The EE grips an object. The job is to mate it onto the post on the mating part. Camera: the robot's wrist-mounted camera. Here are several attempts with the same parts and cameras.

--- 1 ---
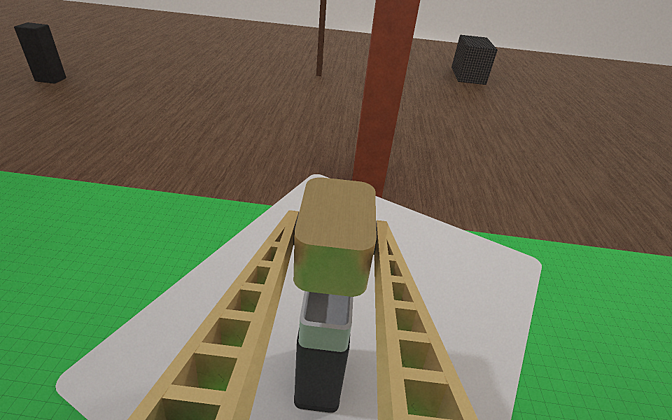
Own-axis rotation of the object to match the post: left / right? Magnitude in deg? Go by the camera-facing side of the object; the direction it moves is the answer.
0.0°
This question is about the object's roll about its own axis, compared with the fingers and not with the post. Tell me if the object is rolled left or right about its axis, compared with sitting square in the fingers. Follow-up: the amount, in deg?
0.0°
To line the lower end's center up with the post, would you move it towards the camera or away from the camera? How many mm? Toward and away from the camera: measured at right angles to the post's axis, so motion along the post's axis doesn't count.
0.0 mm
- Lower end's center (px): (333, 255)

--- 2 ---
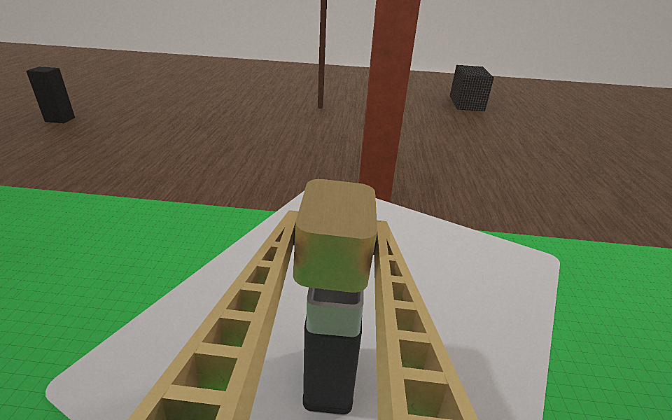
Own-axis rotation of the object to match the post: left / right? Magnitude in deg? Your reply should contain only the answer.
0.0°
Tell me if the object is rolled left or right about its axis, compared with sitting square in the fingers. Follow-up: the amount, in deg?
0.0°
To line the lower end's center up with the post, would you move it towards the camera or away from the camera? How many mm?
Towards, 0.8 mm
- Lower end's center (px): (333, 255)

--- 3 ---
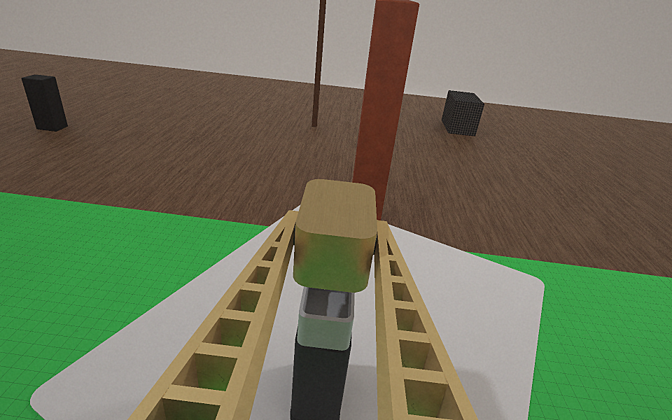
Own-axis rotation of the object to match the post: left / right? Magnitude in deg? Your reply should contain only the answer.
0.0°
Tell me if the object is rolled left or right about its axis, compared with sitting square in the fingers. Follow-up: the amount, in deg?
0.0°
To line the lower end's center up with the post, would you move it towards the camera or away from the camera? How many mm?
0.0 mm
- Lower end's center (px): (333, 255)

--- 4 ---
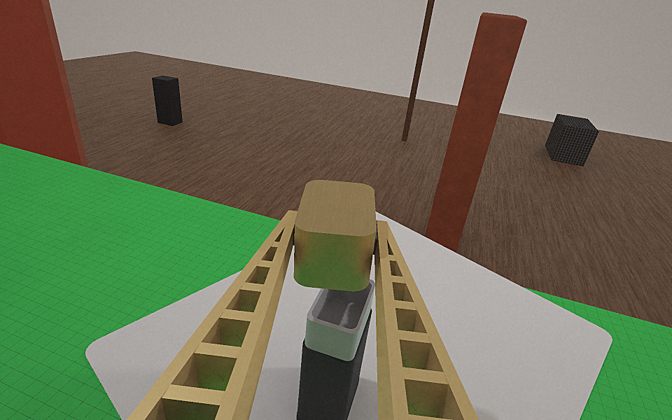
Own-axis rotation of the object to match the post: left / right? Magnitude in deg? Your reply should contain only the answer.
Left, 14.3°
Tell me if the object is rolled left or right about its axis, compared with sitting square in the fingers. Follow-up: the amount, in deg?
0.0°
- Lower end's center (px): (333, 255)

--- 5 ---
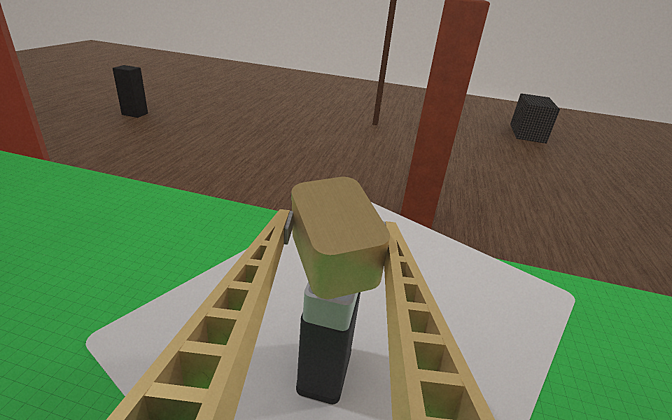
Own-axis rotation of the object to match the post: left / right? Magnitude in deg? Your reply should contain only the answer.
Left, 32.2°
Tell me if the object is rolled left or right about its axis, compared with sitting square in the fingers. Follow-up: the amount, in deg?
Right, 22.8°
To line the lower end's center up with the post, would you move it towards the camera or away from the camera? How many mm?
Away, 14.2 mm
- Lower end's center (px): (334, 255)

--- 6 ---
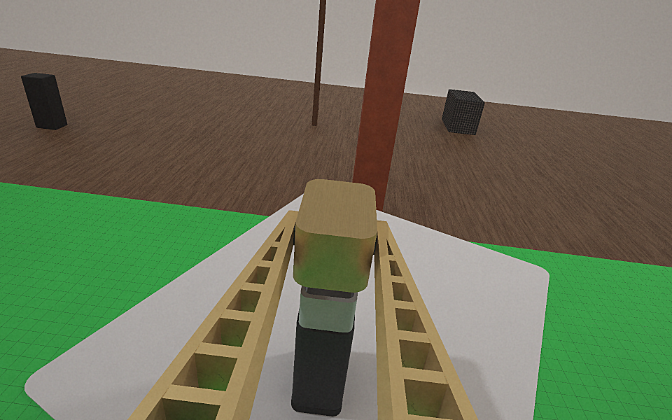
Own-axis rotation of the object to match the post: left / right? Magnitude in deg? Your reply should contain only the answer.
0.0°
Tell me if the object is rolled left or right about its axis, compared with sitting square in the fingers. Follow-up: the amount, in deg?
0.0°
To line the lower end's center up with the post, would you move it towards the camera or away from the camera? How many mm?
Away, 0.4 mm
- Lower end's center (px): (333, 255)

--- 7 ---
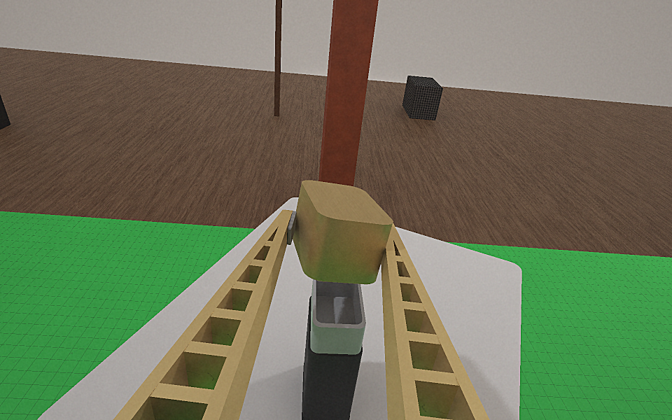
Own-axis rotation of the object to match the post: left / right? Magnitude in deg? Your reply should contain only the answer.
Left, 10.2°
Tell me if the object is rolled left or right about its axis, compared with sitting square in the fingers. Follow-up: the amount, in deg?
Right, 17.0°
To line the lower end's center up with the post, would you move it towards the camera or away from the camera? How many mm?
Away, 4.5 mm
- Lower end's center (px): (330, 255)

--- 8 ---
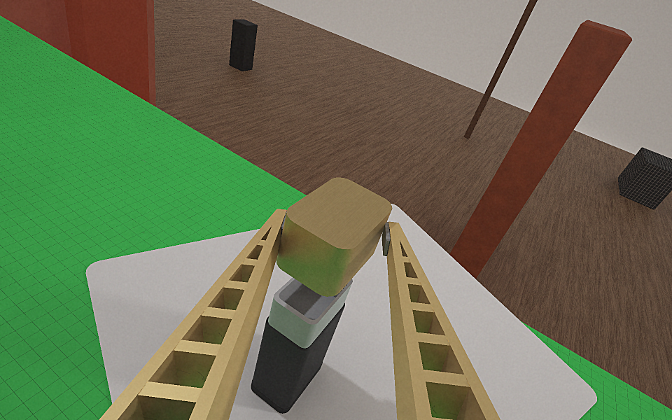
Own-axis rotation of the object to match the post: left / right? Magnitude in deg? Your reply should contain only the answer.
0.0°
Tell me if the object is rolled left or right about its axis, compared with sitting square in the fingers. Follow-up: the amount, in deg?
Left, 26.8°
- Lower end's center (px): (328, 254)
